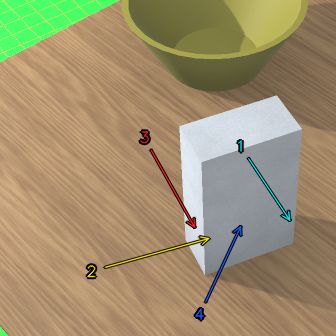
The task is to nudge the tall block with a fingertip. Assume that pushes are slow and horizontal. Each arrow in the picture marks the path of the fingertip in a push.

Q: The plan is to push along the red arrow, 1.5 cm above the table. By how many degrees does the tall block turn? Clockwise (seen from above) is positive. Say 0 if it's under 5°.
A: -17
